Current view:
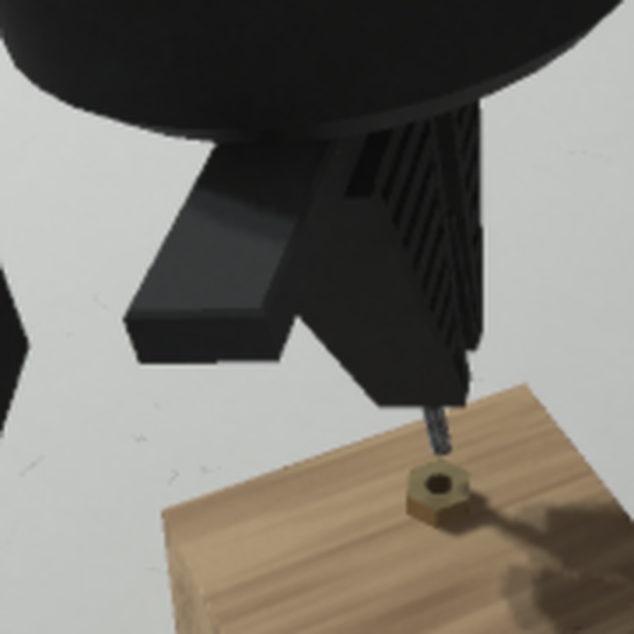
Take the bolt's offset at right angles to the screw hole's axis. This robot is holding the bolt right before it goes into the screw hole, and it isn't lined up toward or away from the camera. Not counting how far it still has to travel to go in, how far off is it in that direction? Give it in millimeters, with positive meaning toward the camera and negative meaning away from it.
-1.5 mm
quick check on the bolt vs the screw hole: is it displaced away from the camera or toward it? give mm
away from the camera, 1.5 mm
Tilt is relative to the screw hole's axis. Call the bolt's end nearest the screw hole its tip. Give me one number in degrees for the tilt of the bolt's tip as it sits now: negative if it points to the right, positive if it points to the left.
-11°
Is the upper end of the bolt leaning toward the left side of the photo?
Yes
